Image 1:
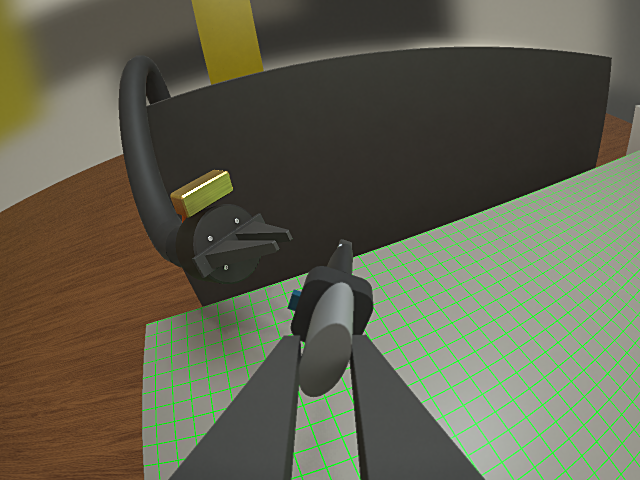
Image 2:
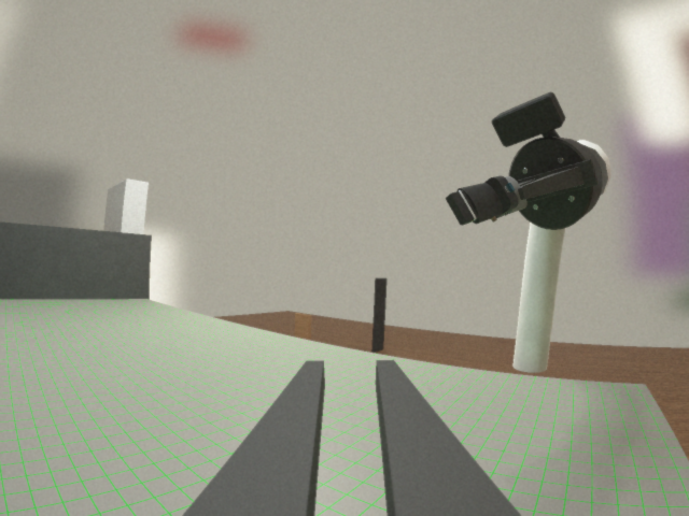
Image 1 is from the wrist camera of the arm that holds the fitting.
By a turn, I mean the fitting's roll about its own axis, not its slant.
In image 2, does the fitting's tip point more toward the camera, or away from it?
toward

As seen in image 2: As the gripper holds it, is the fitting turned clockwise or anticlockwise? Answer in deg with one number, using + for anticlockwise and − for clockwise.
18

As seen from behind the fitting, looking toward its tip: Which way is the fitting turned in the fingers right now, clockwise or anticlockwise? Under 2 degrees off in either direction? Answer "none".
clockwise

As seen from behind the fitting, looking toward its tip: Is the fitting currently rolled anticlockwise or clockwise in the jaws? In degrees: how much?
18 degrees clockwise
